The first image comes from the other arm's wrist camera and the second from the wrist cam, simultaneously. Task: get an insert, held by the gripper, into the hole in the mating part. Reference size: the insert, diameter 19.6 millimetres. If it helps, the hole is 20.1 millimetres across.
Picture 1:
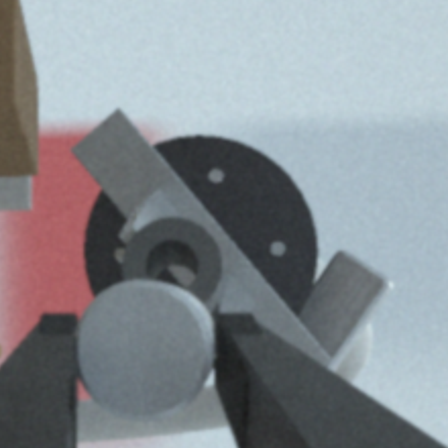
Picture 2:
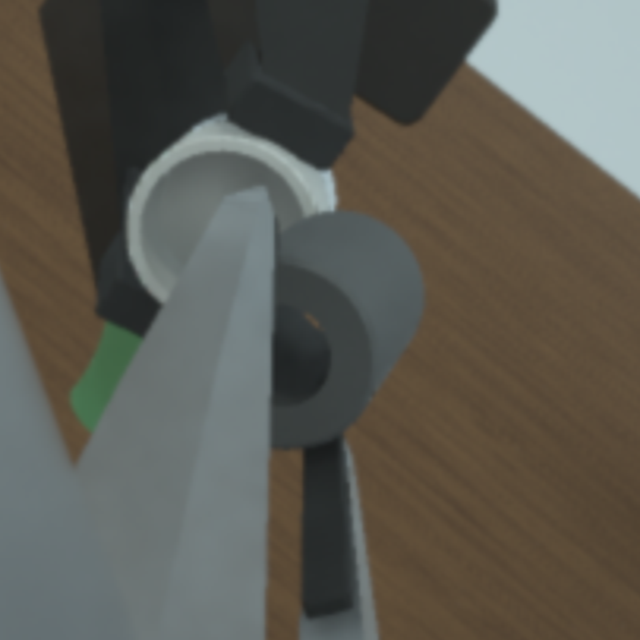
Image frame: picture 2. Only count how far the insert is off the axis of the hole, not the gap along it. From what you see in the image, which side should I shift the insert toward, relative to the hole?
The left

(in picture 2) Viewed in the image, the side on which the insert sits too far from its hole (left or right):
Right

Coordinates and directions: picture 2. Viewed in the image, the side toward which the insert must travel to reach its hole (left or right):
Left

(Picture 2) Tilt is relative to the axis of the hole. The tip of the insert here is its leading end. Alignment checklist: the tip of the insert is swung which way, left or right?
right

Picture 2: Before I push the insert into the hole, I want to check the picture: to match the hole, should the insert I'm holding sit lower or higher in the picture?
higher

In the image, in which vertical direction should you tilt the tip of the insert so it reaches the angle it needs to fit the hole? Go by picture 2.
Up
